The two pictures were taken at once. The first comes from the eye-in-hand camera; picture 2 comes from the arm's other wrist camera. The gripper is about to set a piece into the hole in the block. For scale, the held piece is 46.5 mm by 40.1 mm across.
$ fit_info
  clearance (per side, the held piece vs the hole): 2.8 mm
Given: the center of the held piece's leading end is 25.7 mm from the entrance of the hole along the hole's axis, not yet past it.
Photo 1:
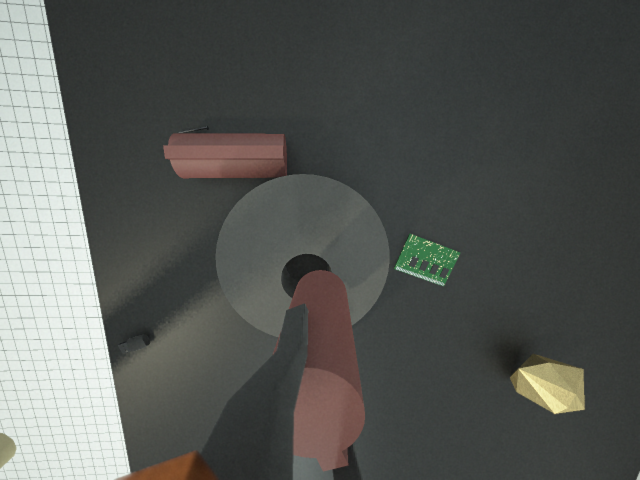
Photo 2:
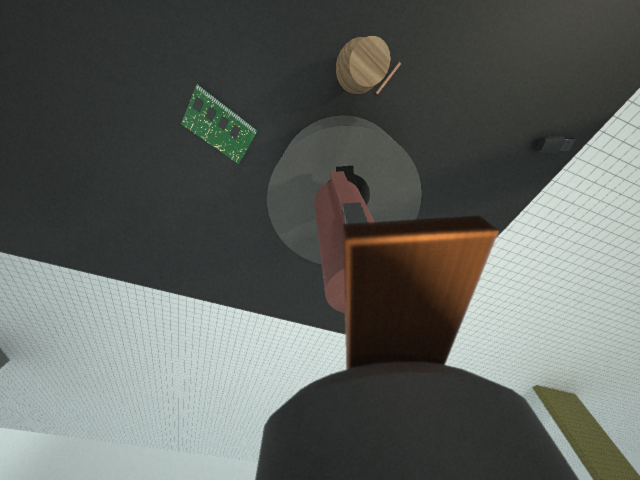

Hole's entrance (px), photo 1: (307, 278)
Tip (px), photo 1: (321, 294)
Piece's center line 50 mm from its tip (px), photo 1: (317, 333)
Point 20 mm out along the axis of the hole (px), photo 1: (307, 288)
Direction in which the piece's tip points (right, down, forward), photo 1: [0.05, -0.21, 0.98]
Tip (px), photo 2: (337, 201)
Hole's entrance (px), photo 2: (346, 196)
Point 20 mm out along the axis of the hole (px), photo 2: (347, 205)
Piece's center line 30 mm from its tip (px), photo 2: (343, 220)
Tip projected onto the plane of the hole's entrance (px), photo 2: (336, 190)
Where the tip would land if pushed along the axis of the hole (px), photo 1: (319, 281)
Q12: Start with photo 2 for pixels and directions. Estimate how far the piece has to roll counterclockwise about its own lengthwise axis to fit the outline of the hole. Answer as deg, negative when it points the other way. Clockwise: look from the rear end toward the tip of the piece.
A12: 1
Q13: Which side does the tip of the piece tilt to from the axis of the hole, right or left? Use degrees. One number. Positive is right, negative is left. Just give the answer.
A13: -6
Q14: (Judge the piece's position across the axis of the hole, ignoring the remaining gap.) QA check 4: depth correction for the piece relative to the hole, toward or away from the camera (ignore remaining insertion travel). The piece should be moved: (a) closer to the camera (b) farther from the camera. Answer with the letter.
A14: b
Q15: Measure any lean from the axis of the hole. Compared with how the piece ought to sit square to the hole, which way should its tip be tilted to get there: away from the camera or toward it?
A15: Away from the camera
